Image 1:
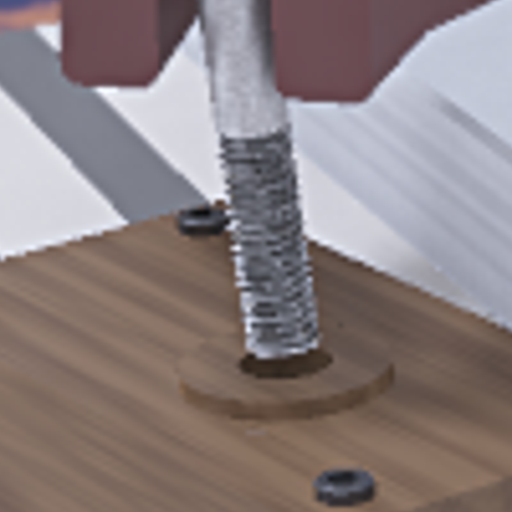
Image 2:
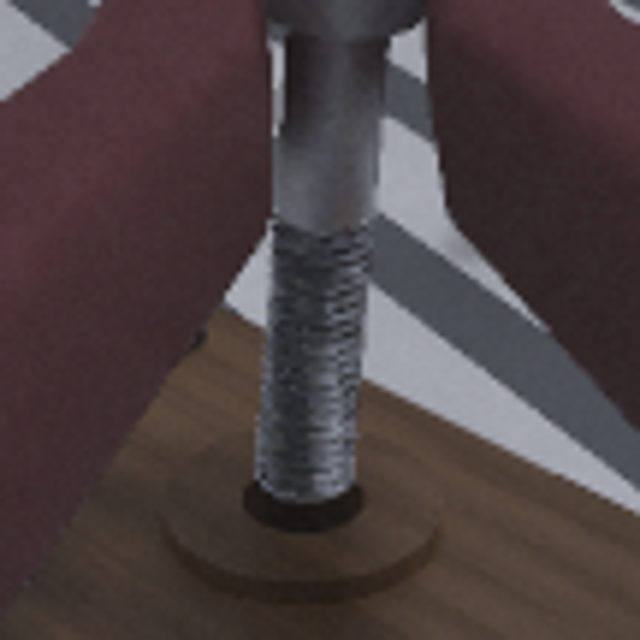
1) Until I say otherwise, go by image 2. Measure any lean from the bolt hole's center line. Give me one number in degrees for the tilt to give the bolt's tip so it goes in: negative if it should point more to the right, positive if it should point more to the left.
-4°
